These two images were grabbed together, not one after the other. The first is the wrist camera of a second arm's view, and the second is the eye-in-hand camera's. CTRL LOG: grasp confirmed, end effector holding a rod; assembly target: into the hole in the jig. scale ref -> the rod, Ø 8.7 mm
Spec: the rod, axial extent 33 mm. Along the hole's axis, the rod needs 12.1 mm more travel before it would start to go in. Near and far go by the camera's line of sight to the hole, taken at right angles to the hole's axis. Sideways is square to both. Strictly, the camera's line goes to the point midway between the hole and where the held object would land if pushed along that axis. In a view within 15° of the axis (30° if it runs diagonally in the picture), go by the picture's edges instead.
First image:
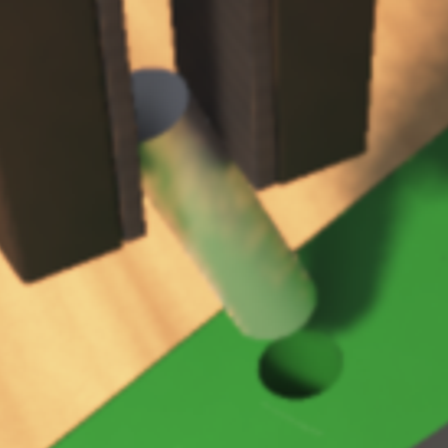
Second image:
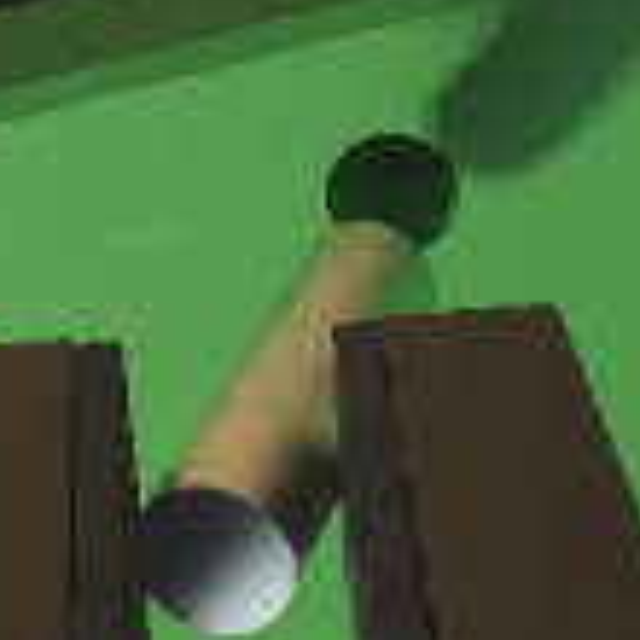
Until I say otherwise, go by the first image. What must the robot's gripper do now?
Tilt the rod's tail end 11 degrees to the right, pivoting on its tip. Shift the rod 0.7 mm to the right and 0.7 mm further from the camera. Then guide it straight in.
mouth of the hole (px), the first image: (300, 364)
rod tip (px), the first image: (274, 303)
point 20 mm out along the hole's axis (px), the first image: (266, 248)
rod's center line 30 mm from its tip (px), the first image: (156, 127)
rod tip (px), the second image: (368, 287)
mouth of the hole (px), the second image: (392, 195)
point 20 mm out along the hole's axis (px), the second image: (375, 341)
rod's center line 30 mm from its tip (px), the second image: (230, 527)
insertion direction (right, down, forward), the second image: [0.09, -0.57, 0.82]
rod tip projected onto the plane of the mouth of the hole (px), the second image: (378, 202)
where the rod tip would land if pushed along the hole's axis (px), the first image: (295, 371)
